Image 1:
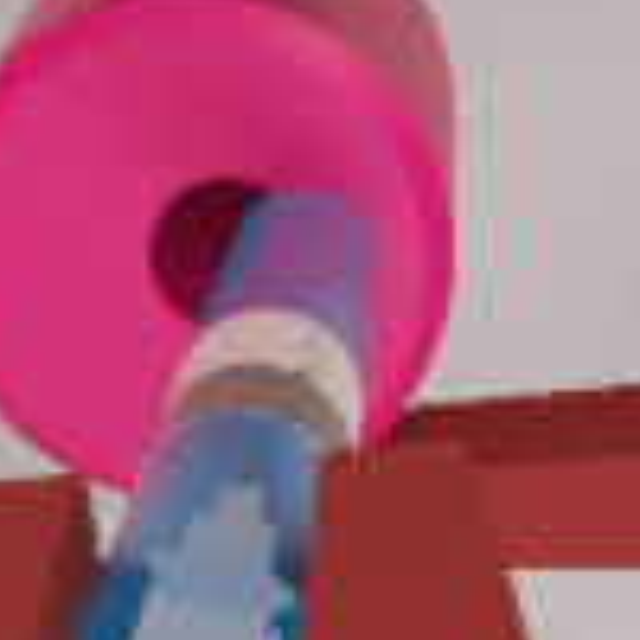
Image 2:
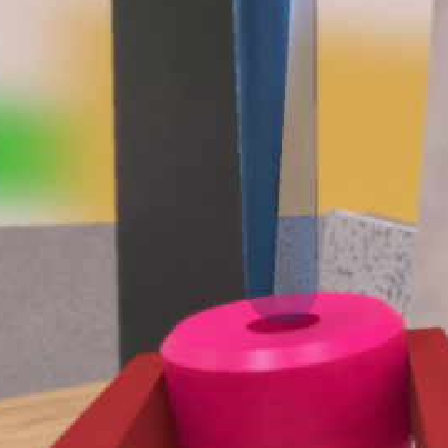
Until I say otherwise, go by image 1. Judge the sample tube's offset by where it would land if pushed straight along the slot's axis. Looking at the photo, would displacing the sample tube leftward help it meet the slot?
Yes
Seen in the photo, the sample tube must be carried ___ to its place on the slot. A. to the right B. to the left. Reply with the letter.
B
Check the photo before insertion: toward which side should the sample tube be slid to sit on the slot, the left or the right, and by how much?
The left, 5.9 mm
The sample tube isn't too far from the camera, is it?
No, it isn't.
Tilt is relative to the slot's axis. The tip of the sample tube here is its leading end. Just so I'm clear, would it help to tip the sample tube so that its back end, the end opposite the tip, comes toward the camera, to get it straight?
No
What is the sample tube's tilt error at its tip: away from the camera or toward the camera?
The tip is off by 6° away from the camera.
